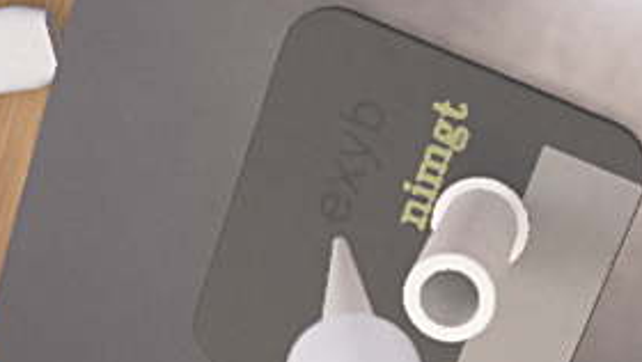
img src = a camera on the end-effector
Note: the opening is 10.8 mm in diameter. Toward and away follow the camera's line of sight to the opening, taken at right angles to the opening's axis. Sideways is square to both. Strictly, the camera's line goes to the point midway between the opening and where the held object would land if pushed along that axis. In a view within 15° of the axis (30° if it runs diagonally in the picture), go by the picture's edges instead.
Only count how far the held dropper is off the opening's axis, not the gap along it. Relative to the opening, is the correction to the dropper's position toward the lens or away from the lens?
Away from the lens

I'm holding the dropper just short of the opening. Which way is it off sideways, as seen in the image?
Left.

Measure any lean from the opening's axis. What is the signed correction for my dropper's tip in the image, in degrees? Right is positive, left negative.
12.0°

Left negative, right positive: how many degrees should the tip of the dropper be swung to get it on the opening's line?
12.0°

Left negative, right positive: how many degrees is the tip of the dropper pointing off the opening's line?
-12.0°
